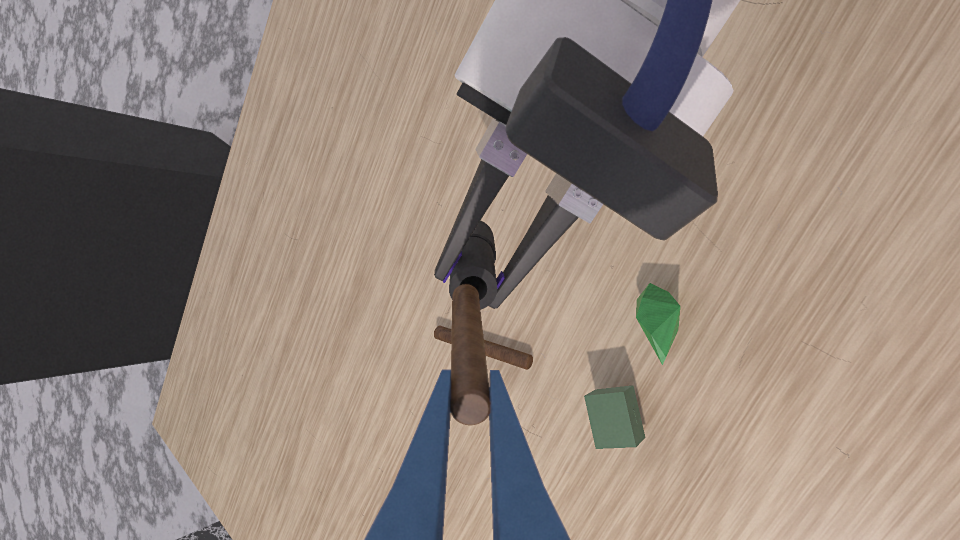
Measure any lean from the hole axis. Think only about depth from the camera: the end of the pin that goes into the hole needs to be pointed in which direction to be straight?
Toward the camera
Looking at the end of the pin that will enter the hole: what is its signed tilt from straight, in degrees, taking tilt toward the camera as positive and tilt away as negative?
-4°
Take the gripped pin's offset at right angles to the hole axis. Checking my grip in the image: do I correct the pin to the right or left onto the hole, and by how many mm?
Right, 3 mm
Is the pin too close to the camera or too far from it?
Too close
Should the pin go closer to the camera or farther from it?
Farther
